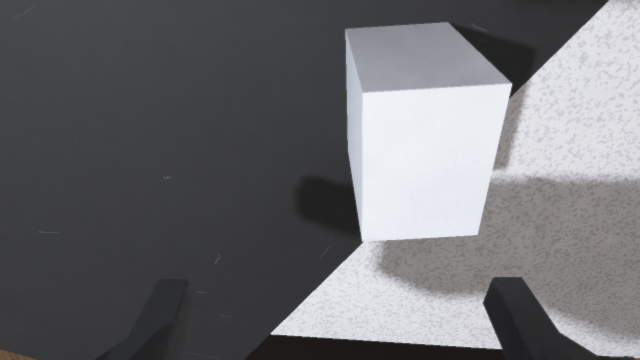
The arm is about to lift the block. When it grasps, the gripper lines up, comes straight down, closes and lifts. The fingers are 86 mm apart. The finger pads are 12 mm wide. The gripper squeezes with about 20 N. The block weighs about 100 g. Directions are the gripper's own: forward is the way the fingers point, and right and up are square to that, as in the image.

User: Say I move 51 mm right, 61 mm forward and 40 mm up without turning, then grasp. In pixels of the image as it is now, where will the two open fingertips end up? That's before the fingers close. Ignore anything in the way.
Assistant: (356, 80) and (592, 82)

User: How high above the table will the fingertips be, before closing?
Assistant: 15 mm

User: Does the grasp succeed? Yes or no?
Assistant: No
